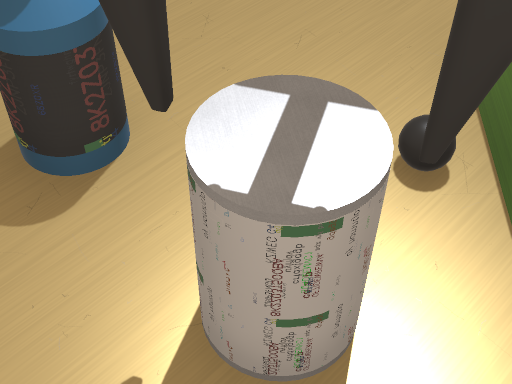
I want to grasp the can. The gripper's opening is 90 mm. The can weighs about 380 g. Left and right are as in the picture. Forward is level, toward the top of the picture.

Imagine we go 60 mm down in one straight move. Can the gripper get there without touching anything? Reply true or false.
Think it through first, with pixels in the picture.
Path of the gripper's tip: (290, 128) to (284, 238)
Height above the table: 115 mm to 55 mm
Nothing is in the way.
Answer: true
